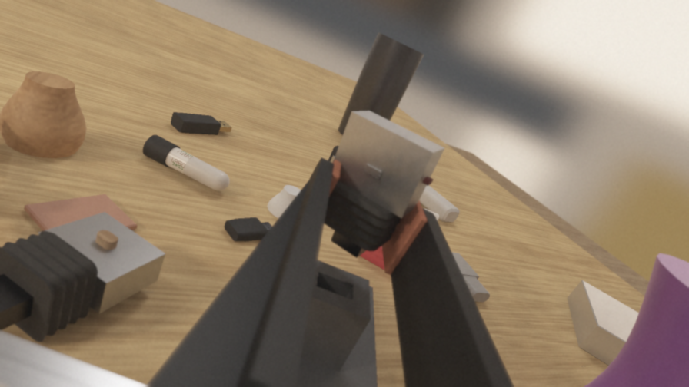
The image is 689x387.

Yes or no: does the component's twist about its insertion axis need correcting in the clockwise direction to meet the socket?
No
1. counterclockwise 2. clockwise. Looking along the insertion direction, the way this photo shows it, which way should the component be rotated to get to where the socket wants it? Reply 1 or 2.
1
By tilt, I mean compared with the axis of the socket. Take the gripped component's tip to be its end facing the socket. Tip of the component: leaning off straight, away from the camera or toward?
Away
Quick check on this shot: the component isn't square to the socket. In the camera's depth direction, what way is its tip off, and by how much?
Away from the camera, 2°
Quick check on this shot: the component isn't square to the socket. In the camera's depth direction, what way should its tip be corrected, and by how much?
Toward the camera, 2°
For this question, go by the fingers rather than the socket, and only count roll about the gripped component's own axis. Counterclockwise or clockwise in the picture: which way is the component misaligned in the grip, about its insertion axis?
clockwise
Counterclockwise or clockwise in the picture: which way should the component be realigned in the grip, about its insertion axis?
counterclockwise
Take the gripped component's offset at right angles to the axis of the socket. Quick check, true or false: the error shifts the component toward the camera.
False
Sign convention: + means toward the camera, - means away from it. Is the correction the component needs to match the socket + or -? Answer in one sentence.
The correction is +.
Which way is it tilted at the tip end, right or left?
right
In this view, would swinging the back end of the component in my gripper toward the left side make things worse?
Yes
